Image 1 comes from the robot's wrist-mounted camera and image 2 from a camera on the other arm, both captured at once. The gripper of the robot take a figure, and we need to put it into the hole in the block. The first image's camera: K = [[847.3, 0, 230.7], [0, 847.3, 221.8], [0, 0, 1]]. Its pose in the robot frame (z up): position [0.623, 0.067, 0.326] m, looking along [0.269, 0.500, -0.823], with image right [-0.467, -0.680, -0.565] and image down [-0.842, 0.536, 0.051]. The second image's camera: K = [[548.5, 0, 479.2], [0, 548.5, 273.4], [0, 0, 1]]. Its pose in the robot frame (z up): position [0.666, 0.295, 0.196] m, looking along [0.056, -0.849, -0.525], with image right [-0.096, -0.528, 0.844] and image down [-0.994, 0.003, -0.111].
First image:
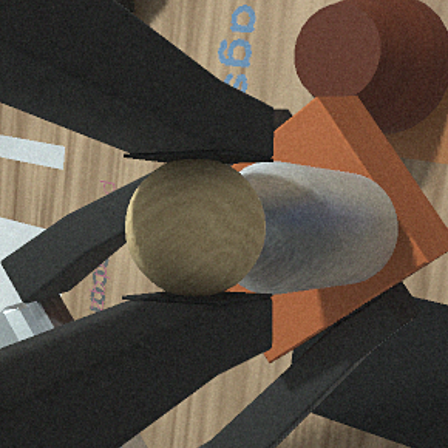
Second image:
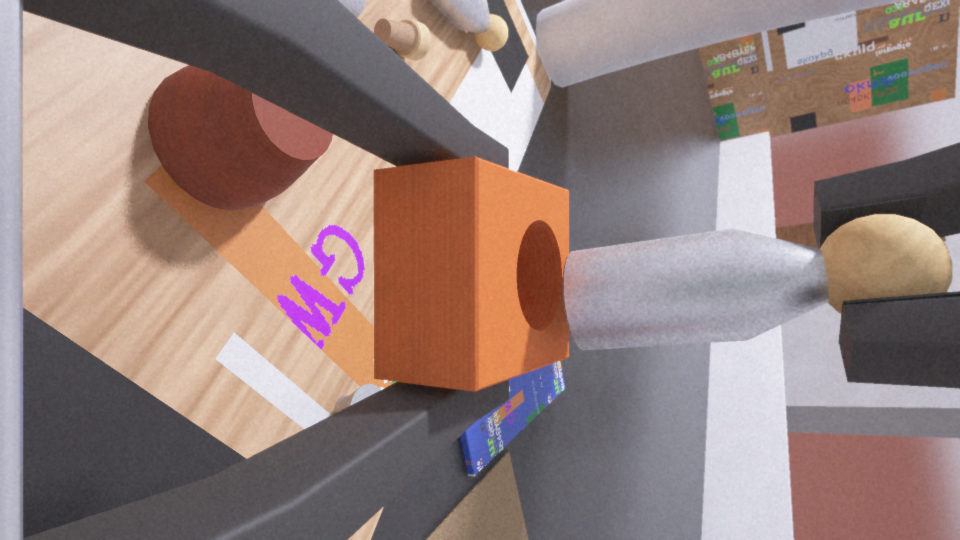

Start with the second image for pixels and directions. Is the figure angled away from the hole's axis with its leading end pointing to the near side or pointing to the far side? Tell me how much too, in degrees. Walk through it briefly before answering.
If it were straight, the figure would be seen about 70° from end-on
It's seen about 74° from end-on
Its tail end leans 74 - 70 = 4° to the far side, so its leading end points to the near side
Answer: near side, 4°

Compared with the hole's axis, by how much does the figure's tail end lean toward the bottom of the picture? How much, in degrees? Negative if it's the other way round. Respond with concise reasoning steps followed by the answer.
Leading end at (578, 300)
50 mm back along its center line: (784, 279)
If it were straight, that would be at (786, 305)
The difference has a component of 25.8 px toward the top of the picture
At about 4.31 px/mm, that's 25.8 / 4.31 = 6.0 mm
Its tail end leans asin(6.0 / 50) = 7° that way, so its leading end points toward the bottom of the picture
Answer: -7

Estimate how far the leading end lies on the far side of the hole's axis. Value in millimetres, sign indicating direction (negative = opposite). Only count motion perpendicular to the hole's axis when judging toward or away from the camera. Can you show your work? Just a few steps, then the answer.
The second image: leading end at (578, 300), hole at (541, 275)
The first image: leading end at (345, 228), hole at (309, 224)
Let g be the gap along the axis, d the offset away from the second image's camera, and s the offset downward in the second image
s ≈ 6.6 mm
In the second image it looks 10.1 mm out along the axis: 0.91 g + 0.41 d - 0.01 s = 10.1
In the first image it looks -8.0 mm out along the axis: 0.43 g - 0.87 d - 0.24 s = -8.0
Solving: g = 6.4 mm, d = 10.5 mm
Answer: +10.5
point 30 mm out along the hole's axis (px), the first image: (255, 241)
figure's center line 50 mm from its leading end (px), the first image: (246, 227)
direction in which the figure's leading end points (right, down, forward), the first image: [0.50, 0.01, 0.87]
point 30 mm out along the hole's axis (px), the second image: (657, 275)
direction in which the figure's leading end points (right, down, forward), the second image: [-0.89, 0.12, 0.44]
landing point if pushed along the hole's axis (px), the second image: (556, 299)
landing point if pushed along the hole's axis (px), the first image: (354, 225)
